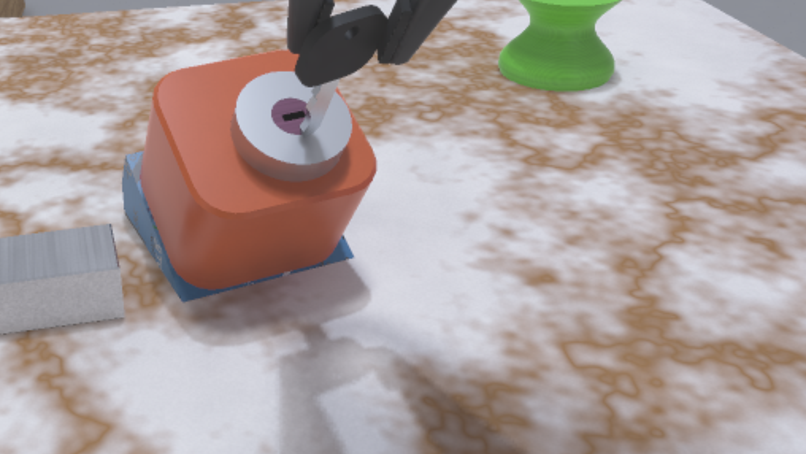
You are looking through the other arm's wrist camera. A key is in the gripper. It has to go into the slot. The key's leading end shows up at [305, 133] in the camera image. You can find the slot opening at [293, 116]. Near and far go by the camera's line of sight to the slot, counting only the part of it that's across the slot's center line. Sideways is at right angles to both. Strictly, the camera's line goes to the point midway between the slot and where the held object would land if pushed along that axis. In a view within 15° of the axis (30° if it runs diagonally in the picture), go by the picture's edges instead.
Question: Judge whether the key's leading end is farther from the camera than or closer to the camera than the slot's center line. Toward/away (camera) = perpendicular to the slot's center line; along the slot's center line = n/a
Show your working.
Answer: Leading end at [305, 133], slot at [293, 116]
Gap along the axis ≈ 0.2 mm
Pushed straight in, it lands at [304, 134]
Its miss has a component of 13.2 px closer to the camera
Scale that way ≈ 2.96 px/mm
Offset = 13.2 / 2.96 = 4.5 mm
Answer: Closer
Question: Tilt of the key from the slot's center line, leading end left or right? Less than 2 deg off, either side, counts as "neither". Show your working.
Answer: Leading end at [305, 133]
30 mm back along its center line: [337, 54]
If it were straight, that would be at [337, 54]
The difference has a component of 0.0 px right
At about 4.43 px/mm, that's 0.0 / 4.43 = 0.0 mm
Its back end leans asin(0.0 / 30) = 0° that way
Answer: neither
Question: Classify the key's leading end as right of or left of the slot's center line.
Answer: Right
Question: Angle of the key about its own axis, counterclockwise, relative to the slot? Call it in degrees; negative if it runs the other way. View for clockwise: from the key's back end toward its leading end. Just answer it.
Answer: 7
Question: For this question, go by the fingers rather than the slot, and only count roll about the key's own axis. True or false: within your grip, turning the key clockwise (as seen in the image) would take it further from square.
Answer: False
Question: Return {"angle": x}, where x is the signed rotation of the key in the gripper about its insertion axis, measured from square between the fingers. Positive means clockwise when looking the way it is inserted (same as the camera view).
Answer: {"angle": -29}
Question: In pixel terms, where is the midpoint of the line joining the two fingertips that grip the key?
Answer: [345, 51]
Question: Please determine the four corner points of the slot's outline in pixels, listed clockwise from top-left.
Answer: [281, 115], [303, 110], [306, 117], [284, 121]
